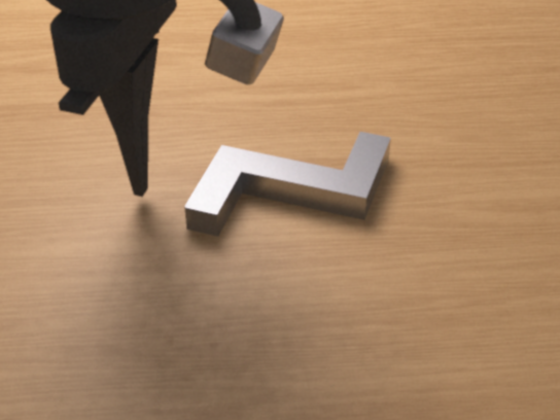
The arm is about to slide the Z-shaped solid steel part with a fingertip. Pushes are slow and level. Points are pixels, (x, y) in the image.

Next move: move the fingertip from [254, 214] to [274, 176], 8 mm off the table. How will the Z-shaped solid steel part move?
It slides, and turns clockwise by about 10° (seen from above).
